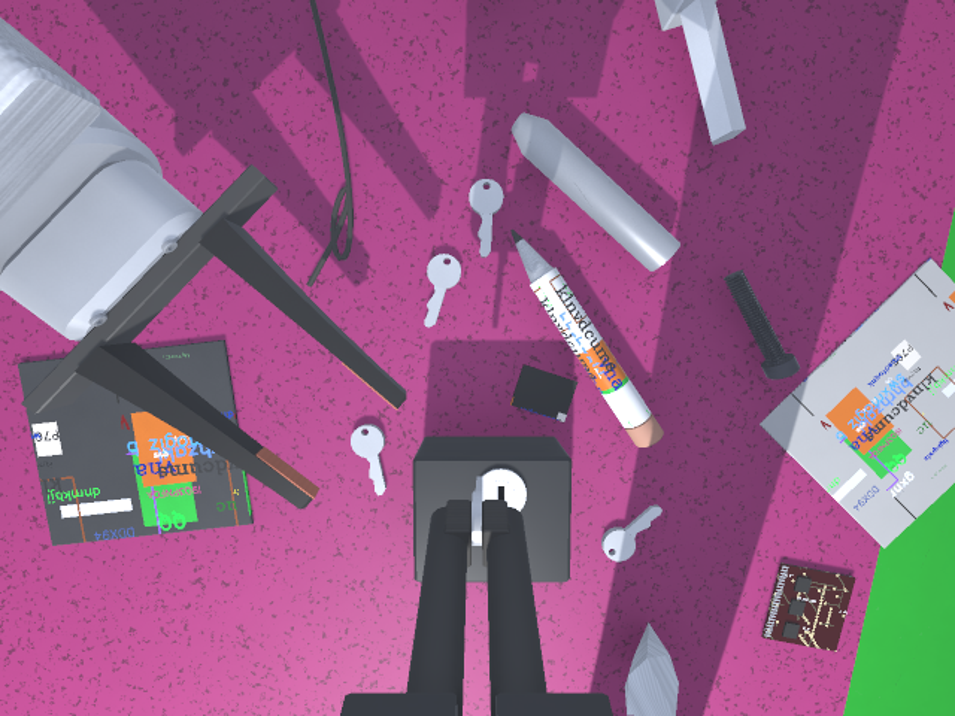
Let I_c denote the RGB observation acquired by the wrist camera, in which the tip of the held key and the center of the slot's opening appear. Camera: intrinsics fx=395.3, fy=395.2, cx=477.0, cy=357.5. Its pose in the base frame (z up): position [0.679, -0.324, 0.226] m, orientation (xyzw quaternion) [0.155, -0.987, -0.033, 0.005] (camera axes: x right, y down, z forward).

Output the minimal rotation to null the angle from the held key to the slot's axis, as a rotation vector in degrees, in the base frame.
[3, -1, 0]
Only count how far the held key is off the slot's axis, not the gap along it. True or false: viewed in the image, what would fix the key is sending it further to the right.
True
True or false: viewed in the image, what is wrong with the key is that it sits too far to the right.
False
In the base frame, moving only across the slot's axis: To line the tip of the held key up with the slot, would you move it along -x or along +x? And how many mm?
12.2 mm -x
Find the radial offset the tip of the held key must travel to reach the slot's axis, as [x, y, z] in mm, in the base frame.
[-12.2, 5.5, 0.0]
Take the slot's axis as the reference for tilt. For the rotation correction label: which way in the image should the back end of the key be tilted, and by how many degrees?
Right, 2°
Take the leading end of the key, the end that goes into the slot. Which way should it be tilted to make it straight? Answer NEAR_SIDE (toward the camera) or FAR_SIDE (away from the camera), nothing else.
FAR_SIDE
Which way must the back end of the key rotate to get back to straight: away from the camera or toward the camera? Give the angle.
Toward the camera, 2°
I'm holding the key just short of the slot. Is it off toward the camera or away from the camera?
It's off toward the camera.
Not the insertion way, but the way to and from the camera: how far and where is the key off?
9.8 mm too close to the camera
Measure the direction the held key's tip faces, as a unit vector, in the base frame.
[-0.02, -0.05, -1.00]
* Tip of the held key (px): (479, 482)
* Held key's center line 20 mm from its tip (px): (478, 503)
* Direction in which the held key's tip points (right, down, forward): [0.03, -0.10, 0.99]
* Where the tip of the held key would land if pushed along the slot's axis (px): (479, 475)
